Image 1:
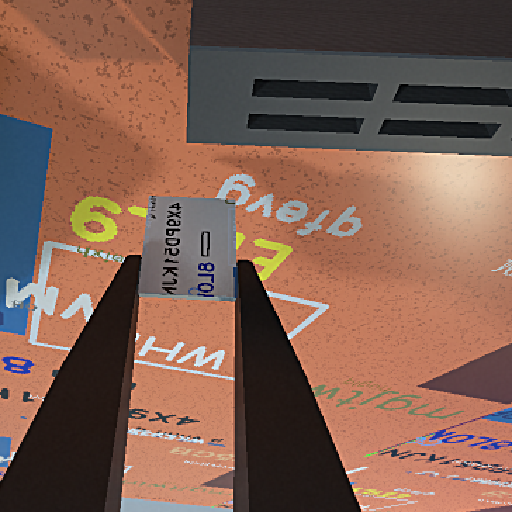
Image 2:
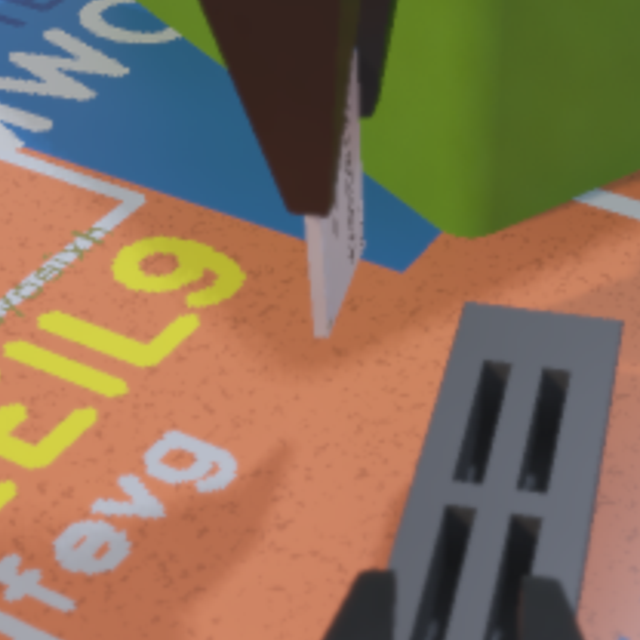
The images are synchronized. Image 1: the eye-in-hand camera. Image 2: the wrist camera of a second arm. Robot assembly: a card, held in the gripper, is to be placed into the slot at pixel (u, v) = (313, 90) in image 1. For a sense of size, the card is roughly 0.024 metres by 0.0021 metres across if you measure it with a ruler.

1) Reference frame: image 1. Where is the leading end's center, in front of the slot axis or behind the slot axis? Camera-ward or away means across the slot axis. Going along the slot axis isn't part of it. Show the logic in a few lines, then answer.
Image 1: leading end at [192, 199], slot at [313, 90]
Image 2: leading end at [340, 290], slot at [544, 427]
Let g be the gap along the axis, d the offset away from image 1's camera, and s the offset to the right in image 1
s ≈ -30.1 mm
In image 1 it looks 19.2 mm out along the axis: 0.6 g + 0.78 d + 0.18 s = 19.2
In image 2 it looks 18.0 mm out along the axis: 0.76 g - 0.05 d - 0.65 s = 18.0
Solving: g = 0.0 mm, d = 31.5 mm
=> Behind

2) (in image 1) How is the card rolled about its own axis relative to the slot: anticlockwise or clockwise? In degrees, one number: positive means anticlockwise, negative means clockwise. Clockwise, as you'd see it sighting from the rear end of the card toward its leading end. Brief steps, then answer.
Across its leading end, its midline runs from [149, 197] to [235, 201]
Matched to the slot, that would run from [149, 197] to [235, 201]
So it's rolled about 0°
=> 0
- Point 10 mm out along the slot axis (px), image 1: [318, 120]
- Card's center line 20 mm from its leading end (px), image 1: [189, 257]
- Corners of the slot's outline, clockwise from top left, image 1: [254, 78], [378, 83], [371, 101], [251, 96]
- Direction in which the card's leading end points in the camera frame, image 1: [0.05, -0.85, 0.53]
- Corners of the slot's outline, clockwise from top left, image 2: [542, 367], [571, 370], [547, 494], [515, 489]
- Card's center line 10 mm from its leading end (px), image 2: [336, 233]
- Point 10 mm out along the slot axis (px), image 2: [550, 370]
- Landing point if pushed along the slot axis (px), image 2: [340, 291]
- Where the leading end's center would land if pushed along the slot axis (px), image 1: [192, 199]
